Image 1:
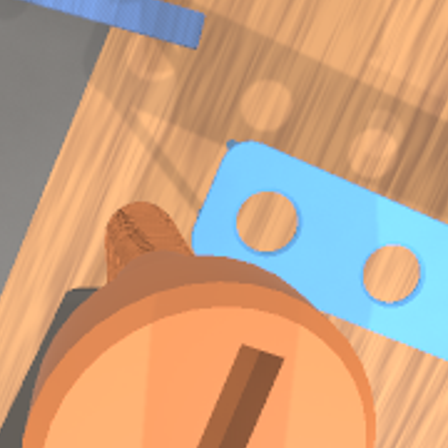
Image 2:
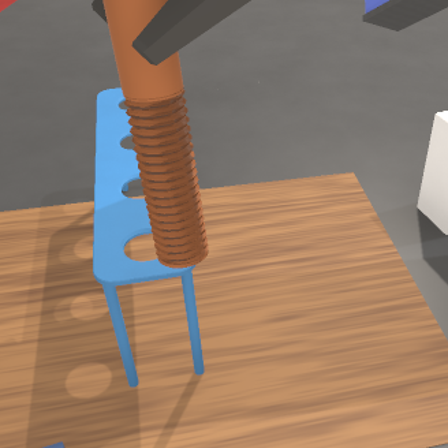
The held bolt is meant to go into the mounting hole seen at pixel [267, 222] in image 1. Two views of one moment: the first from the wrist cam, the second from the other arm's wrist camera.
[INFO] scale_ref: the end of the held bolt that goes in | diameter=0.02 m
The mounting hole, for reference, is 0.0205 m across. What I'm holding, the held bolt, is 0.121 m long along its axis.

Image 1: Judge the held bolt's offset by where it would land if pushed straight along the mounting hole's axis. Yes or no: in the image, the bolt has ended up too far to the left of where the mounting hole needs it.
Yes
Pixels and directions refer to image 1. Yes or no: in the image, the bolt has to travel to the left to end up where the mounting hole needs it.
No
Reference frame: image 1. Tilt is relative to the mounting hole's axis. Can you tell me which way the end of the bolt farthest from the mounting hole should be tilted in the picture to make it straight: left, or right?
Left
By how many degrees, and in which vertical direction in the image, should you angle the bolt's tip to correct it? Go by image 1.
2° down
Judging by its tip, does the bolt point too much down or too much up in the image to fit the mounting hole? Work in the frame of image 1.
up
